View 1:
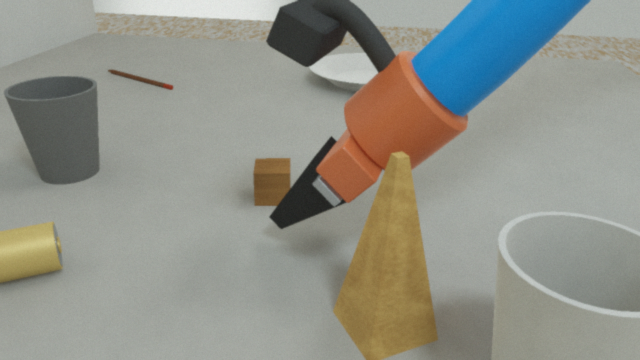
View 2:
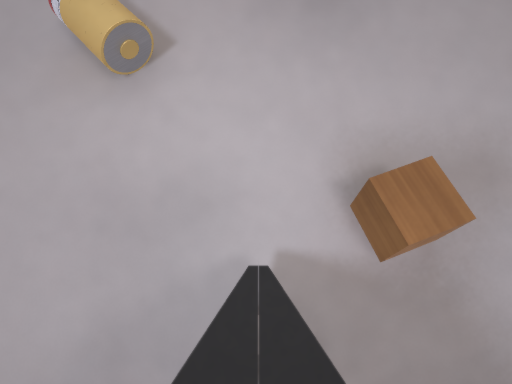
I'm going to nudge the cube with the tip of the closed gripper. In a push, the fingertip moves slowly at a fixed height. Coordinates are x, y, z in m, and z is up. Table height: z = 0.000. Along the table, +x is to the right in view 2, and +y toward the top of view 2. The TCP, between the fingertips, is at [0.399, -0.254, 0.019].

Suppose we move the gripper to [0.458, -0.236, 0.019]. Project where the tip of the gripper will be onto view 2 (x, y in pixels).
[400, 233]

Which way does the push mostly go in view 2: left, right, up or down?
right

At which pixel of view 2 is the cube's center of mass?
[405, 211]

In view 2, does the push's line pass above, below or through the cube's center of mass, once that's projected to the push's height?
Below it

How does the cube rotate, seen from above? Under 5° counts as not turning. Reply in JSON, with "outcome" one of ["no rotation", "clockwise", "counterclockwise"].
{"outcome": "counterclockwise"}
